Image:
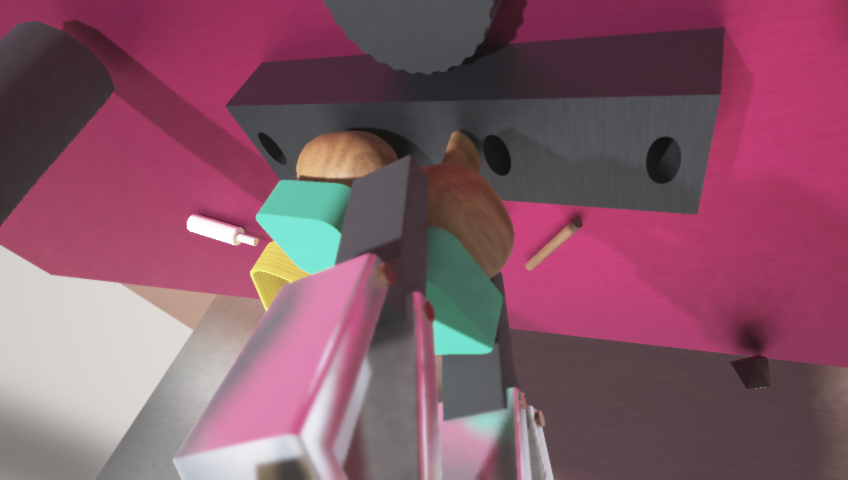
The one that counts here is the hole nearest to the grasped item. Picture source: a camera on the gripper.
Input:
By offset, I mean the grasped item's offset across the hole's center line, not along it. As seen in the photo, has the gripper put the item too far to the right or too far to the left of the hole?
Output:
It has put it too far to the left.
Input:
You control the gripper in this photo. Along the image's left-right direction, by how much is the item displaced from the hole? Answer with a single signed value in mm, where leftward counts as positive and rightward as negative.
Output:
+11.2 mm
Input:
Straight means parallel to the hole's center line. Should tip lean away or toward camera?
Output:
toward
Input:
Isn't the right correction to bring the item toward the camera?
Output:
No
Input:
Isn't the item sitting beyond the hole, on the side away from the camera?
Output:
No
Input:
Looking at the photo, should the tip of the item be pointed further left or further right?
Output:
It should be pointed further right.
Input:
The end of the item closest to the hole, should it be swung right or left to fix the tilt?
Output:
It should be swung right.
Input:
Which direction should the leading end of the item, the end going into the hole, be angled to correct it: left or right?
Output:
right
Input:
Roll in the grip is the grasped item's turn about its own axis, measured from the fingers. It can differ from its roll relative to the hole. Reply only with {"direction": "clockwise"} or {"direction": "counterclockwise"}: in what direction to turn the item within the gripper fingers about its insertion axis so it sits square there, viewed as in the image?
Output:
{"direction": "clockwise"}
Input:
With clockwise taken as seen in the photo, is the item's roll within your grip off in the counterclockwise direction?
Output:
Yes
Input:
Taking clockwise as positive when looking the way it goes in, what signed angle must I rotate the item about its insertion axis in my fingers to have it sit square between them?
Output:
3°
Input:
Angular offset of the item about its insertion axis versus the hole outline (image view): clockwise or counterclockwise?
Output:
counterclockwise
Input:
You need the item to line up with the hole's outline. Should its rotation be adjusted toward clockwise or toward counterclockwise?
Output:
It should be adjusted toward clockwise.
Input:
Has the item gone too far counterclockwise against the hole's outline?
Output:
Yes
